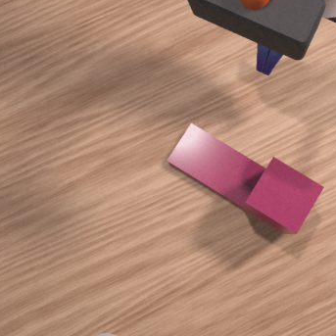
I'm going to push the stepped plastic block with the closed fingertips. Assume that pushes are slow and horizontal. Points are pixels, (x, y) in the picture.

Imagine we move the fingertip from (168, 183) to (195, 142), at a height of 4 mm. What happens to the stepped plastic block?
It slides, and turns clockwise by about 20° (seen from above).
